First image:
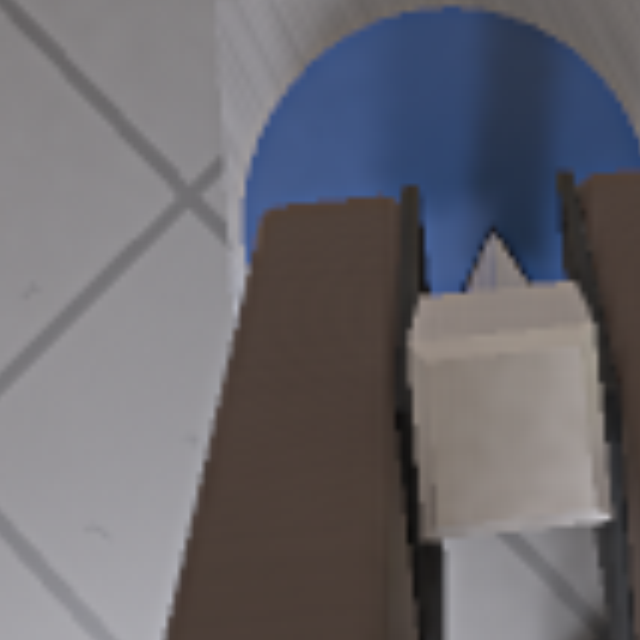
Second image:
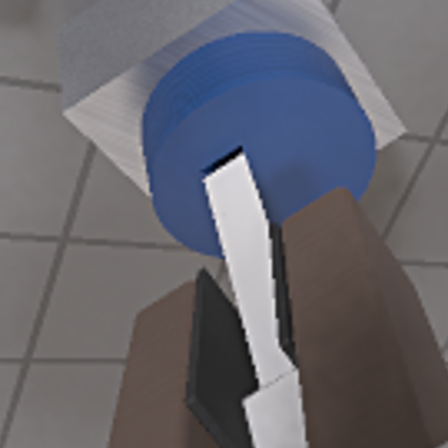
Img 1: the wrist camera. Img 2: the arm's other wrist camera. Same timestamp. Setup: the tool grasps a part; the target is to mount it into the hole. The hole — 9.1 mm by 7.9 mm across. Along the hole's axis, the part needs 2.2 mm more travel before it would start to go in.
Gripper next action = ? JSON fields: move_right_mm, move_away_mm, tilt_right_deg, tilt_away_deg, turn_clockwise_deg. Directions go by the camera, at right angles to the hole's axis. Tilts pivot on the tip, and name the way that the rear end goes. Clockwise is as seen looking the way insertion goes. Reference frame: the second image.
{"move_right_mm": 0.0, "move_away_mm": 0.2, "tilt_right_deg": 0, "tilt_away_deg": 0, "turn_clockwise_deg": 0}
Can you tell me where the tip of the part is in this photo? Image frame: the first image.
[496, 280]
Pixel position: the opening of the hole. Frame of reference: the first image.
[496, 275]
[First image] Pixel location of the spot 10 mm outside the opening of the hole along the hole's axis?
[497, 289]
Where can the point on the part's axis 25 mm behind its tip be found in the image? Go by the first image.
[500, 322]
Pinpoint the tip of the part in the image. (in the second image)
[231, 174]
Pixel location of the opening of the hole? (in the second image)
[229, 166]
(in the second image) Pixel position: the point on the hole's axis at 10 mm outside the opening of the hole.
[241, 205]
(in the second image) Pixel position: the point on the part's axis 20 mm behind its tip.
[257, 257]
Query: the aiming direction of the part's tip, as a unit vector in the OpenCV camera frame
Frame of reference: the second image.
[-0.27, -0.51, 0.82]
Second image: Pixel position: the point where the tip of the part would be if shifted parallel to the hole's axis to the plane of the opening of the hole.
[228, 166]
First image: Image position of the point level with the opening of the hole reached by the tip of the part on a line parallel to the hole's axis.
[496, 277]
